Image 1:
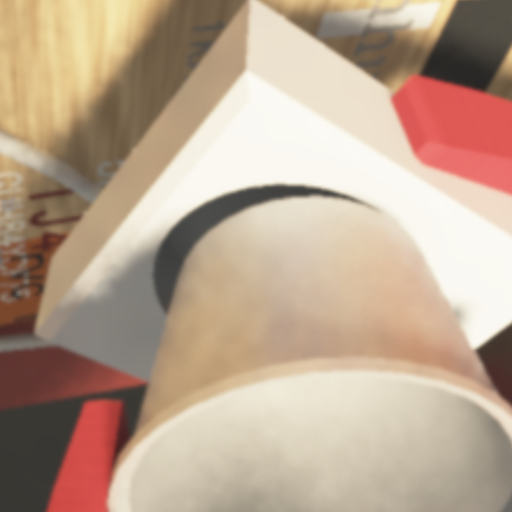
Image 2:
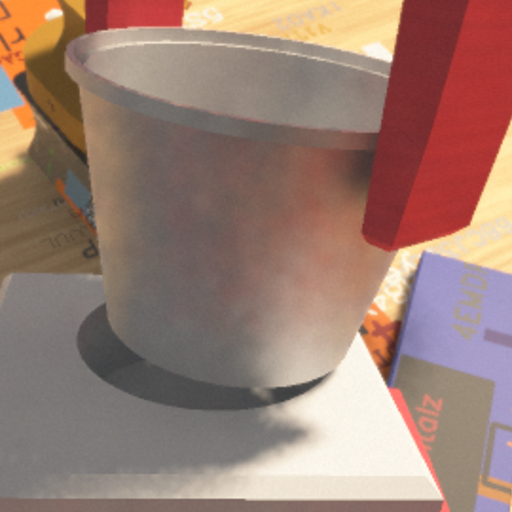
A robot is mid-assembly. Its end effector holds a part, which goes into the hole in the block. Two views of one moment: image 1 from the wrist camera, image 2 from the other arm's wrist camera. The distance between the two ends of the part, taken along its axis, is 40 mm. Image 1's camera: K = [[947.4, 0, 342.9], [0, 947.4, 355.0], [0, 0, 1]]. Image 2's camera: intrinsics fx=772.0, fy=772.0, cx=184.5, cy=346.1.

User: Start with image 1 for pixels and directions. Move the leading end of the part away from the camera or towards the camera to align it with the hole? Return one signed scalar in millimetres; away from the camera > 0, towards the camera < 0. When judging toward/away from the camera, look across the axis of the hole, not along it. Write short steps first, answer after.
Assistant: Image 1: leading end at (304, 296), hole at (287, 285)
Image 2: leading end at (228, 317), hole at (205, 338)
Let g be the gap along the axis, d the offset away from image 1's camera, and s the offset to the right in image 1
s ≈ 2.9 mm
In image 1 it looks 1.7 mm out along the axis: 0.72 g + 0.69 d - 0.01 s = 1.7
In image 2 it looks 3.7 mm out along the axis: 0.88 g - 0.32 d - 0.36 s = 3.7
Solving: g = 4.6 mm, d = -2.3 mm
=> 2.3
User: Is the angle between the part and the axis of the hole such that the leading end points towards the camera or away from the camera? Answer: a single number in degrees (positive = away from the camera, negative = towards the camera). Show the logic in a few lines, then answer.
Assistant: If it were straight, the part would be seen about 47° from end-on
It's seen about 45° from end-on
Its tail end leans 47 - 45 = 2° towards the camera, so its leading end points away from the camera
=> 2
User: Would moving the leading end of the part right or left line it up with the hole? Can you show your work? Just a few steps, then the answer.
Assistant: Leading end at (304, 296), hole at (287, 285)
Gap along the axis ≈ 4.5 mm
Pushed straight in, it lands at (304, 276)
Its miss has a component of 17.6 px right
Scale that way ≈ 6.09 px/mm
Offset = 17.6 / 6.09 = 2.9 mm
=> Left
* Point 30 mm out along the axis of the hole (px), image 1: (285, 435)
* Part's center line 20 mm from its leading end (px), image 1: (315, 393)
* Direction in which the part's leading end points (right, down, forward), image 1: [-0.10, -0.75, 0.66]
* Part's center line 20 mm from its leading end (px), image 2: (247, 205)
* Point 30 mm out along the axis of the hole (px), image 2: (217, 165)
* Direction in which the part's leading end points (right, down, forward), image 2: [-0.12, 0.85, 0.52]
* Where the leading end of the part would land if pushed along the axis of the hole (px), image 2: (226, 341)
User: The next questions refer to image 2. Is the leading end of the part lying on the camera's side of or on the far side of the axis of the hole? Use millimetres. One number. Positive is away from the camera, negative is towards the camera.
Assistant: -0.6
